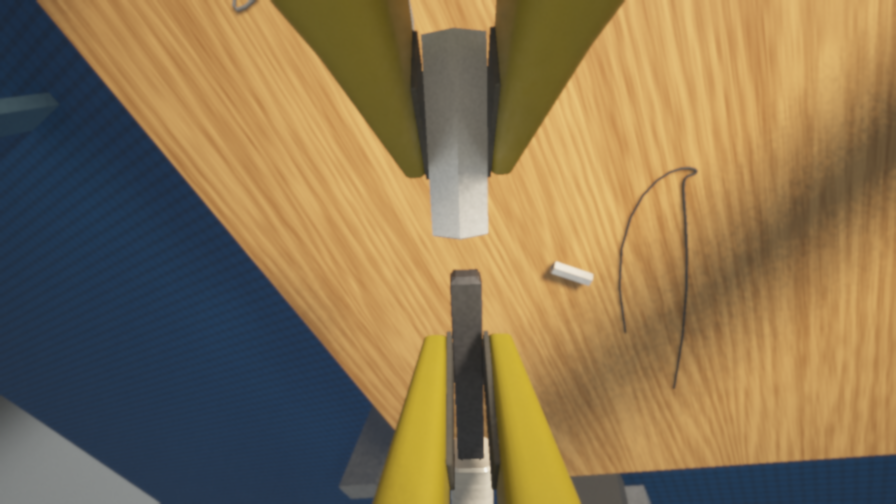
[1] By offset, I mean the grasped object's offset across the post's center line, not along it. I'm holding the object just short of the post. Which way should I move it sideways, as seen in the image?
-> Right.

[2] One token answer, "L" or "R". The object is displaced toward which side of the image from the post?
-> L

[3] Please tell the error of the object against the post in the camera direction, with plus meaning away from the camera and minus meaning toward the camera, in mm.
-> +11.7 mm
